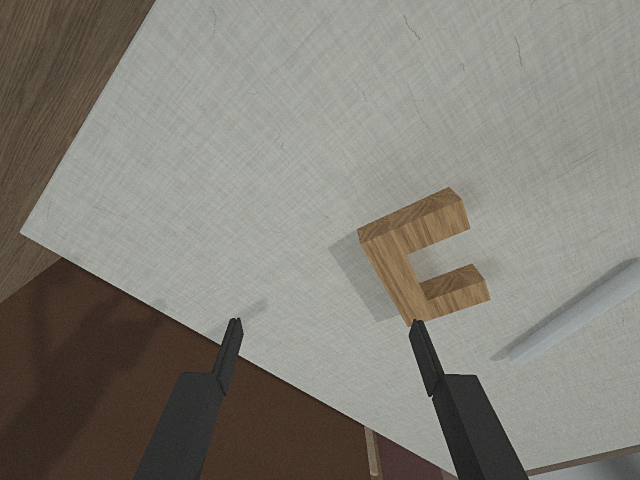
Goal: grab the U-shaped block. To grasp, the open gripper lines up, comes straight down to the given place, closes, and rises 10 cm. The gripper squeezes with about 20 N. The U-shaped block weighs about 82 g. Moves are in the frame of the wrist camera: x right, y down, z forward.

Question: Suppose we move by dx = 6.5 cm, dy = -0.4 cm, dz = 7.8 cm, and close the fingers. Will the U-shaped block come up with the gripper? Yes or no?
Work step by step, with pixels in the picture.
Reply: Open fingertips: (347, 290) and (455, 291)
Their height above the table: 3.1 cm
Way in: clear.
Between the pads: nothing. They close 0.8 cm short of it.
Answer: No
